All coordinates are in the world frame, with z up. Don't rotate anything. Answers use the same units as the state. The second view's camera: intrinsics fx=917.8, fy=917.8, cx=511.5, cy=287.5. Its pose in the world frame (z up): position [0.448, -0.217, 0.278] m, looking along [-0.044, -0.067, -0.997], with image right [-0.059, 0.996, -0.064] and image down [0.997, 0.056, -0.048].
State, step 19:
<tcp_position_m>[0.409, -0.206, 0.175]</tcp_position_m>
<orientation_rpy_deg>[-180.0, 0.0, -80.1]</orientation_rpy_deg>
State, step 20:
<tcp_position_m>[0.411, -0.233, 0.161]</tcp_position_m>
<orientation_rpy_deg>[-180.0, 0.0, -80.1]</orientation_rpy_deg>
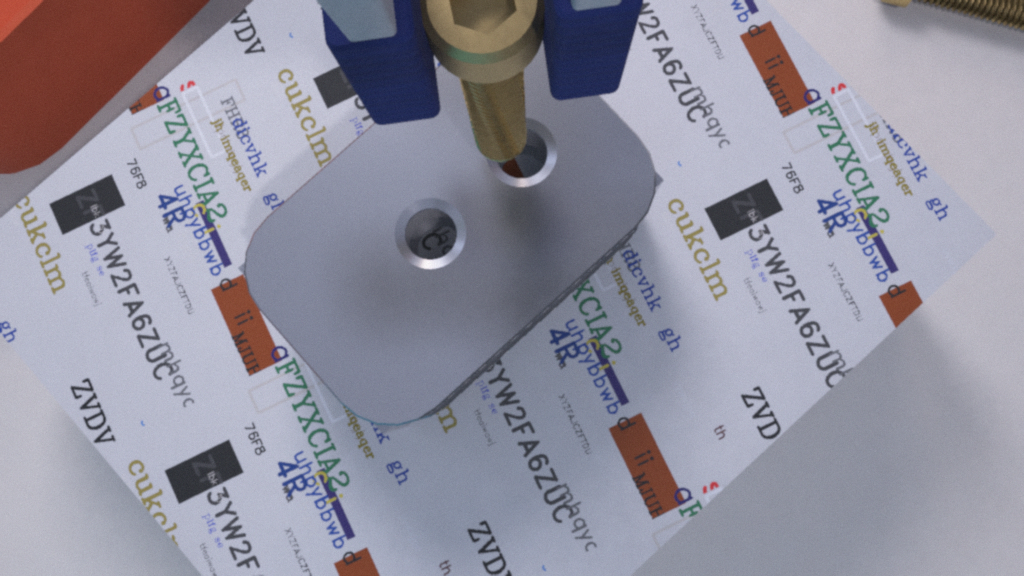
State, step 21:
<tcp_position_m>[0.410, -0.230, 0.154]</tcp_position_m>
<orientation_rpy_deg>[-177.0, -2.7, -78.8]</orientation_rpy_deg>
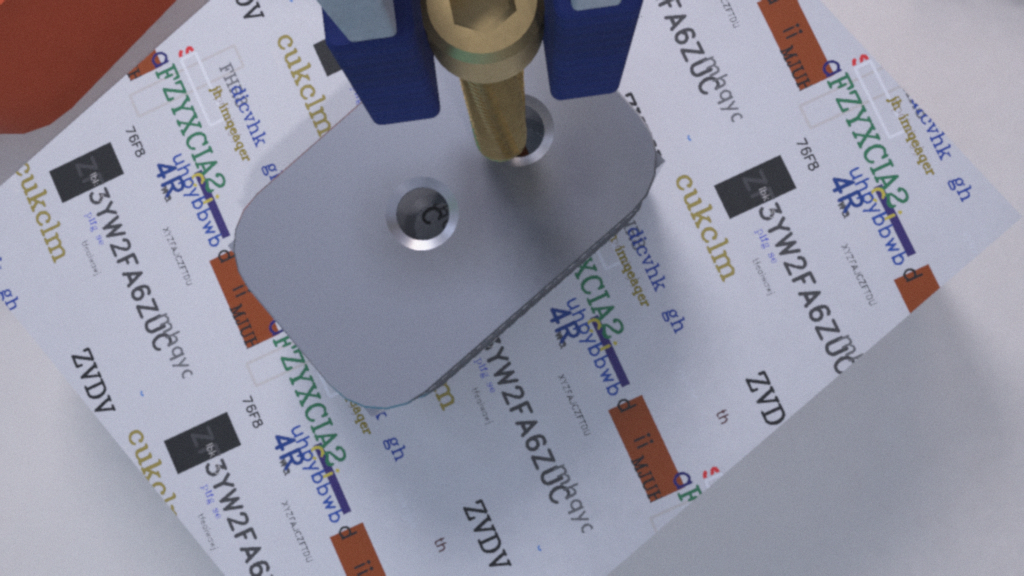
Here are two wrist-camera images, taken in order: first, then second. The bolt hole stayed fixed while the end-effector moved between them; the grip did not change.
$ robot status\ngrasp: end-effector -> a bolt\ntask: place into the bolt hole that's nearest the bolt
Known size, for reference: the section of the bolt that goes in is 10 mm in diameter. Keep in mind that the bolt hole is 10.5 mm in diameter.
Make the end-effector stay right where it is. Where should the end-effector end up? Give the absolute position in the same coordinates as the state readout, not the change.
[0.410, -0.230, 0.154]
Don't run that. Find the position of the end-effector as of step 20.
[0.411, -0.233, 0.161]
